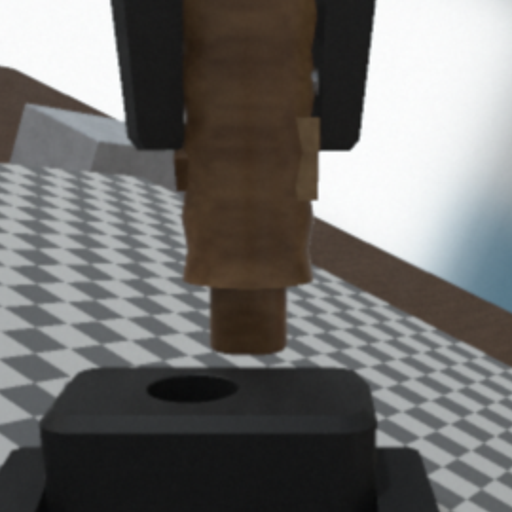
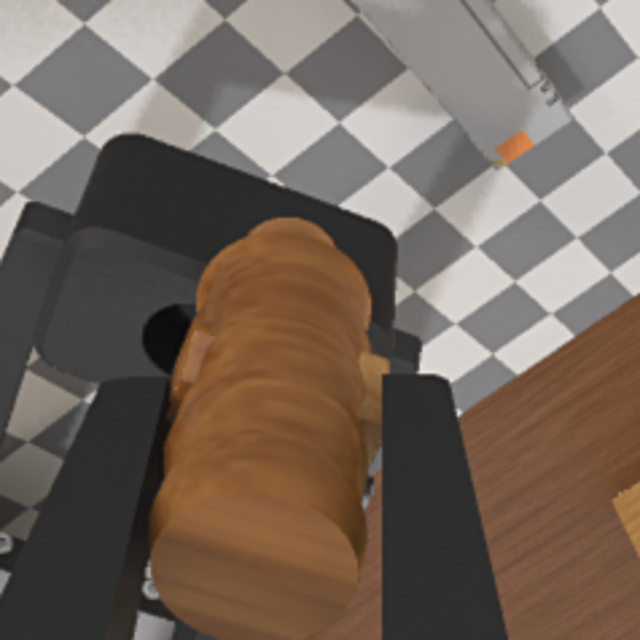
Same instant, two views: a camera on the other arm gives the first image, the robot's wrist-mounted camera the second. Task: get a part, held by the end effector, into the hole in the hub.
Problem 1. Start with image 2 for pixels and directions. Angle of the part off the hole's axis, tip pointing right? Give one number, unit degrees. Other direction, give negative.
-1
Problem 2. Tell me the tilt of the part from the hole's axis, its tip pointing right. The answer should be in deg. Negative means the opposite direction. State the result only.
-1
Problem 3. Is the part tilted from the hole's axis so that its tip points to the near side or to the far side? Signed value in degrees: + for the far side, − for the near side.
+4
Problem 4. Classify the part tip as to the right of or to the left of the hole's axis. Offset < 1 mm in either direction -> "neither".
right
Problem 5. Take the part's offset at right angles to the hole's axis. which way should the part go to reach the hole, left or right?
left
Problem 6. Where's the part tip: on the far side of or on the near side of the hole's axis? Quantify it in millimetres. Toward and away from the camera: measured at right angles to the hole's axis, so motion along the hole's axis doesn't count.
17.1 mm to the near side
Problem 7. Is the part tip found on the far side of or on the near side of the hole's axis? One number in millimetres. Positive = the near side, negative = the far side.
+17.1
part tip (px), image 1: (248, 348)
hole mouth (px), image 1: (193, 387)
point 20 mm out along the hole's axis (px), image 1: (187, 247)
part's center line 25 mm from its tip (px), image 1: (247, 188)
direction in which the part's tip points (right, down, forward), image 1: [-0.01, 0.97, 0.26]
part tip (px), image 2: (289, 258)
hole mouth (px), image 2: (190, 343)
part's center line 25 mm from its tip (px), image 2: (275, 377)
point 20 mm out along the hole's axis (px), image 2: (166, 447)
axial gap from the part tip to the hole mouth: 0.6 mm
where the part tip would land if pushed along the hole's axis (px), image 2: (289, 255)
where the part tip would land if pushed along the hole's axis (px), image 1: (248, 351)
